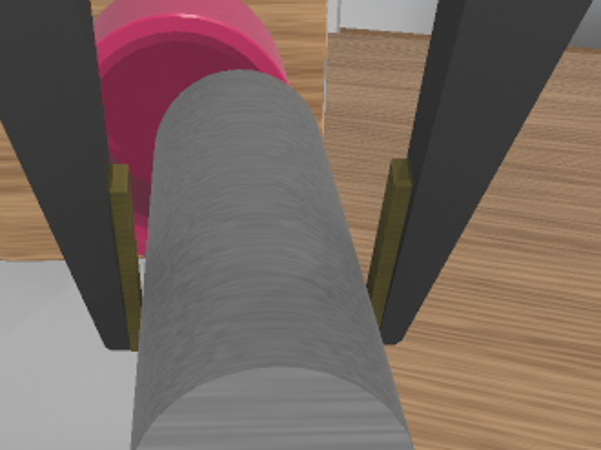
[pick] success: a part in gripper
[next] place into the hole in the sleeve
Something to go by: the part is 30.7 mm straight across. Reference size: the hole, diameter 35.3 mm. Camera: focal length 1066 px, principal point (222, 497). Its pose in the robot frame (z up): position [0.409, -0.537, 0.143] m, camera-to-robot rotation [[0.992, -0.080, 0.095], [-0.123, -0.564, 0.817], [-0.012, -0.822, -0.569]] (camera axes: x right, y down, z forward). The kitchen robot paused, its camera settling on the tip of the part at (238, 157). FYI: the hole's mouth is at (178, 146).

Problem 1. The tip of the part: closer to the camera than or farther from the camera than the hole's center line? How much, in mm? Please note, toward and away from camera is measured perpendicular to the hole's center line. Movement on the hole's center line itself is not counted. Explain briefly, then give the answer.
Tip at (238, 157), hole at (178, 146)
Gap along the axis ≈ 1.9 mm
Pushed straight in, it lands at (238, 153)
Its miss has a component of 11.3 px farther from the camera
Scale that way ≈ 5.49 px/mm
Offset = 11.3 / 5.49 = 2.1 mm
Final answer: Farther, 2.1 mm
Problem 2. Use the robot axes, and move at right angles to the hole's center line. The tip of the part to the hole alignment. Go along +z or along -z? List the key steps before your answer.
Move right ≈ -10.8 mm, along [0.99, -0.09, 0.04]
Move farther from the camera ≈ -2.1 mm, along [0.04, 0.00, -1.00]
z: -10.8 × 0.04 + -2.1 × -1.0 = 1.7 mm
Final answer: +z
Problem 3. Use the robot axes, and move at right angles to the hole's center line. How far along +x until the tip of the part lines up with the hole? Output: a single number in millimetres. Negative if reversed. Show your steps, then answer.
Move right ≈ -10.8 mm, along [0.99, -0.09, 0.04]
Move farther from the camera ≈ -2.1 mm, along [0.04, 0.00, -1.00]
x: -10.8 × 0.99 + -2.1 × 0.04 = -10.8 mm
Final answer: -10.8
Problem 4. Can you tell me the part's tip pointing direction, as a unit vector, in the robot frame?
[0.10, 0.99, 0.04]
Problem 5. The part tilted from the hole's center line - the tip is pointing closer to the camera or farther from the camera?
Closer
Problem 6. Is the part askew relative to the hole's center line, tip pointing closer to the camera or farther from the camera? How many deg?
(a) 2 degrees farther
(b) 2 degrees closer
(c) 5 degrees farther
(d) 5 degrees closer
b
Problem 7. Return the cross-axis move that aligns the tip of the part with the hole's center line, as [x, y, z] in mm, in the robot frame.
[-10.8, 1.0, 1.6]
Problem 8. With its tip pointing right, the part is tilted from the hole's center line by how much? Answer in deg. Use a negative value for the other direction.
0
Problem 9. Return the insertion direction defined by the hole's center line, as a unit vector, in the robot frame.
[0.09, 1.00, 0.00]
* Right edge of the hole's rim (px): (274, 140)
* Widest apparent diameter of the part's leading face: 169 px
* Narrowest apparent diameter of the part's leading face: 165 px
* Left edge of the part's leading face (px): (154, 162)
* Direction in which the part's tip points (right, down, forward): [-0.02, -0.60, 0.80]
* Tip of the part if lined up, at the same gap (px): (178, 149)
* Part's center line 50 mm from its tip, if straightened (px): (253, 263)
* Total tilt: 2 degrees
